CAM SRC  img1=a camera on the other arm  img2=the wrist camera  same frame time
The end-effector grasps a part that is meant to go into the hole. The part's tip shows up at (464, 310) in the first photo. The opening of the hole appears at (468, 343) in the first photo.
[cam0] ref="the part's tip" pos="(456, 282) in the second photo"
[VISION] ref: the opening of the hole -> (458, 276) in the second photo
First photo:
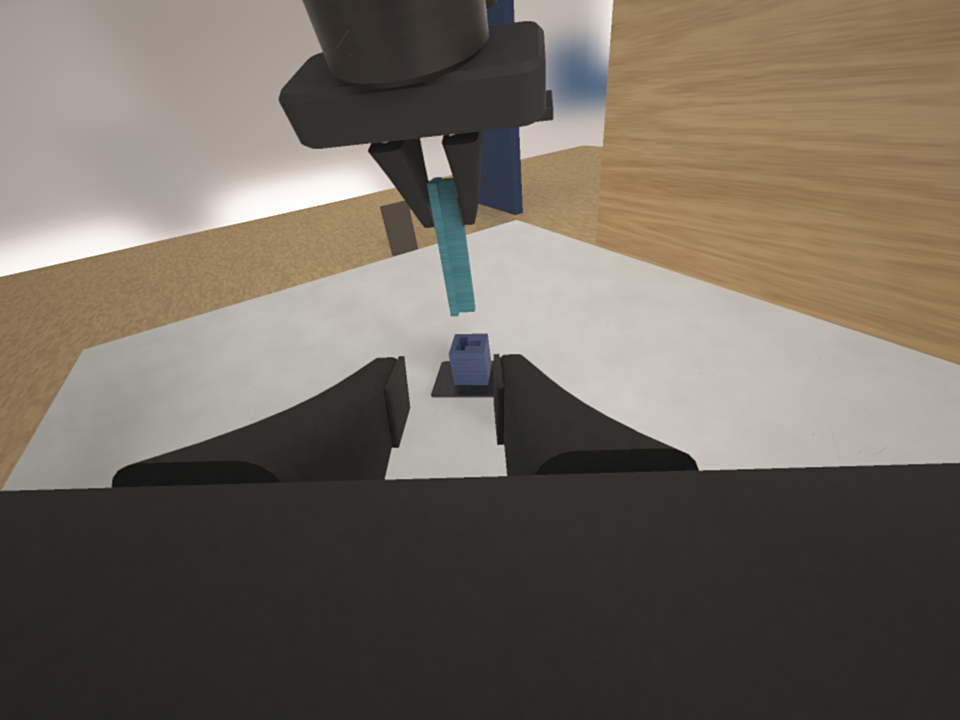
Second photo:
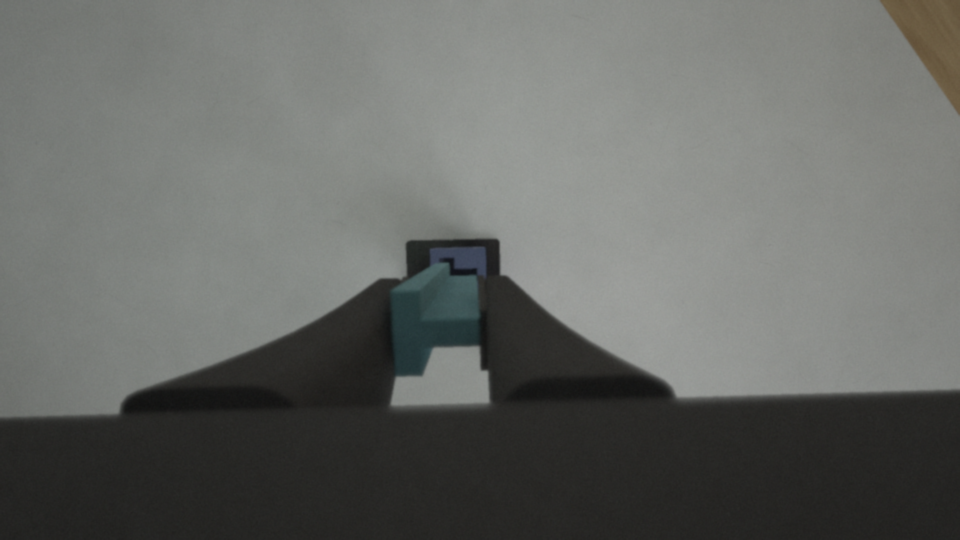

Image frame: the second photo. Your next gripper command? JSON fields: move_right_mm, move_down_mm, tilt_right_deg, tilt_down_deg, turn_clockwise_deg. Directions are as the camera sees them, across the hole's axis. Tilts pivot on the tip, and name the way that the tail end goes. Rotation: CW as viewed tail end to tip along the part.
{"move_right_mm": -0.3, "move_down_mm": 0.0, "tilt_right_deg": 0, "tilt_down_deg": 0, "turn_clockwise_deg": 0}
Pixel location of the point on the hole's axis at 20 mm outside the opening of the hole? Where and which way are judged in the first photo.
(465, 322)
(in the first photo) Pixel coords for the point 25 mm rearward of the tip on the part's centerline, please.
(459, 280)
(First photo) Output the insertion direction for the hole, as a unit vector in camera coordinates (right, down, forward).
[0.10, 0.81, 0.57]
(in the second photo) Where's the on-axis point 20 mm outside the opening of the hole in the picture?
(456, 280)
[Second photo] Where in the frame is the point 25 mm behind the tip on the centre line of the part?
(453, 289)
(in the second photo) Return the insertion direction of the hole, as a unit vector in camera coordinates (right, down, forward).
[-0.02, -0.08, 1.00]
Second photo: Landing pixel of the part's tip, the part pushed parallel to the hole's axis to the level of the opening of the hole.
(459, 276)
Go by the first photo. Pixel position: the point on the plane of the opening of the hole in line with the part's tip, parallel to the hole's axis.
(469, 343)
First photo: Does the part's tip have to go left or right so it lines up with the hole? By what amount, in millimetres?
0 mm
